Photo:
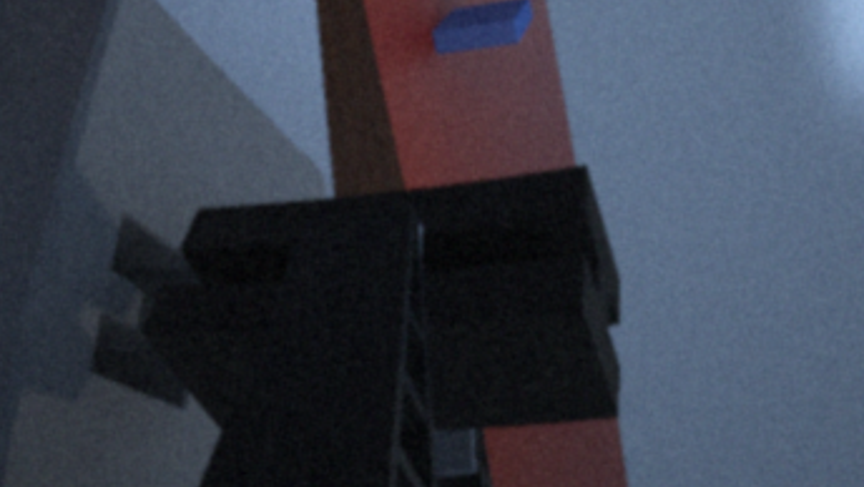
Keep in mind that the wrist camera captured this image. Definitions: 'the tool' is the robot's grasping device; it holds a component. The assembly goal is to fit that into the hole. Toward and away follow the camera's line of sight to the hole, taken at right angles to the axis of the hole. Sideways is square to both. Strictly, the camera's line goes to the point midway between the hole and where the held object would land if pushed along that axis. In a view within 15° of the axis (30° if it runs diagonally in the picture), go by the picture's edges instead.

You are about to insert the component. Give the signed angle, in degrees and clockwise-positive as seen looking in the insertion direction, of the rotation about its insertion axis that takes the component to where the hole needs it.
-22°
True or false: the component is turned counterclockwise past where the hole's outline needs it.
False
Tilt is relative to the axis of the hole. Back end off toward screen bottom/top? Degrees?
Toward screen top, 2°
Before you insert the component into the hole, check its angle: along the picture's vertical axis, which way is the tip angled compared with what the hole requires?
Down
